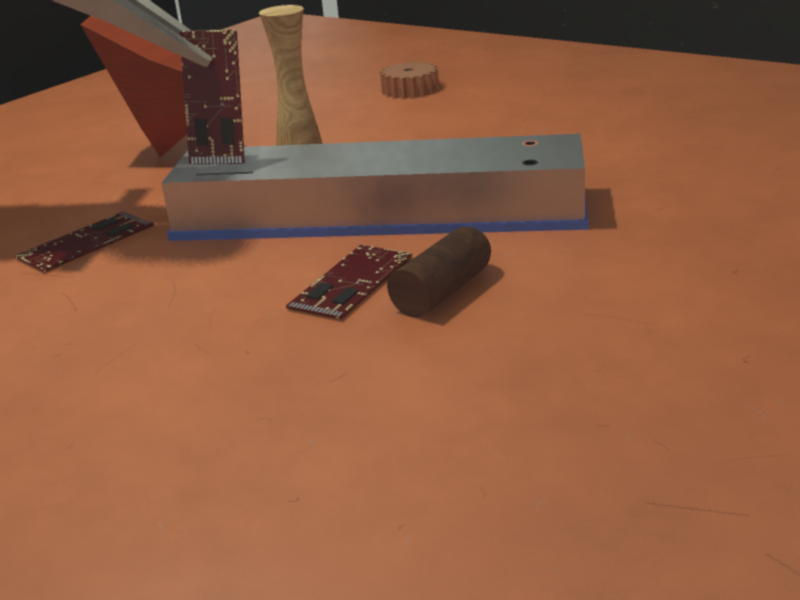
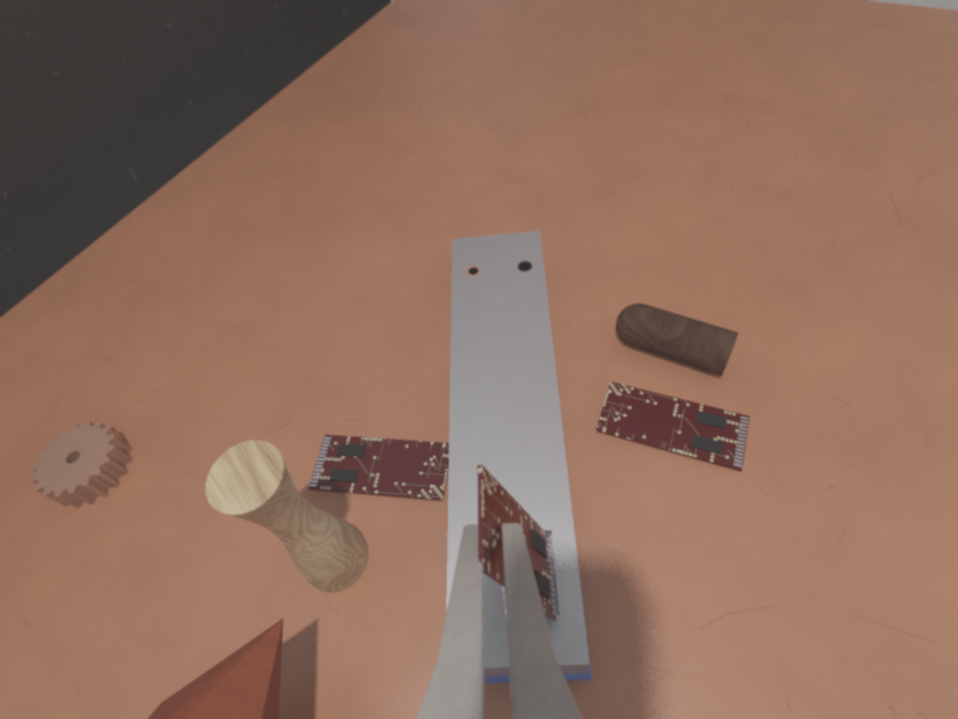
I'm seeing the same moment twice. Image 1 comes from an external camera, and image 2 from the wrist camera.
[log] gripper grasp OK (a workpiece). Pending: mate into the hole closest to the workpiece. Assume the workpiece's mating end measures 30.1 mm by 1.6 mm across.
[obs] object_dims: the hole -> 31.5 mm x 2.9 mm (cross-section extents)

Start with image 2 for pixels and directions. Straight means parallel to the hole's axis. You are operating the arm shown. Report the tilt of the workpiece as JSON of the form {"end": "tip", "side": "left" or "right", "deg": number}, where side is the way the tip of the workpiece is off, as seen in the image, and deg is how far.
{"end": "tip", "side": "right", "deg": 16}

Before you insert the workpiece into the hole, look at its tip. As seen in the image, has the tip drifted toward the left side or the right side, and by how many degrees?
The right side, 16 degrees

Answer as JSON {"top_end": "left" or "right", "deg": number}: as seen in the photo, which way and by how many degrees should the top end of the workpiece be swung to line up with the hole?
{"top_end": "right", "deg": 16}

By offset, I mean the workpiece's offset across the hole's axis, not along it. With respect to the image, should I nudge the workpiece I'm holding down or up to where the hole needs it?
up

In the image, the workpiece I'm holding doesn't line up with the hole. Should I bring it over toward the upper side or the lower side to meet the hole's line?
upper

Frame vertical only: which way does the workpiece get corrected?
Toward the top
